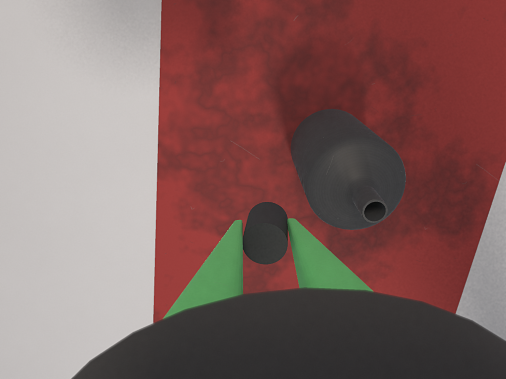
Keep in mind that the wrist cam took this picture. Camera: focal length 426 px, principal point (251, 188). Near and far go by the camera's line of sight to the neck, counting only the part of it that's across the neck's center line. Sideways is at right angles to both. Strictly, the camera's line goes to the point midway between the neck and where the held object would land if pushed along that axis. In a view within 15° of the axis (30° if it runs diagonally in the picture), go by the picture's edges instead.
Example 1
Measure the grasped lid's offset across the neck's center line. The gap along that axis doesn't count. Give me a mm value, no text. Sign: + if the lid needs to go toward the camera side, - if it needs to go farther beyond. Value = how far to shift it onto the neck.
-19
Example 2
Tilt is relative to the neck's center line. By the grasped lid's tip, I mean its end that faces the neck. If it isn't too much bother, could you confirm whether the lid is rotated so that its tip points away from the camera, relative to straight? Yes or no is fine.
Yes
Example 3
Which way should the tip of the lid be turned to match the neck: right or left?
Left
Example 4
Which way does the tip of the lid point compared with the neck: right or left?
Right
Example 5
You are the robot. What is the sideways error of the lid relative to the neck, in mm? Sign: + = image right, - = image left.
-40 mm
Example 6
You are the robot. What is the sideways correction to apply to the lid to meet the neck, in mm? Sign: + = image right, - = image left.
+40 mm
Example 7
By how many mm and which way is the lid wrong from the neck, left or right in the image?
40 mm left
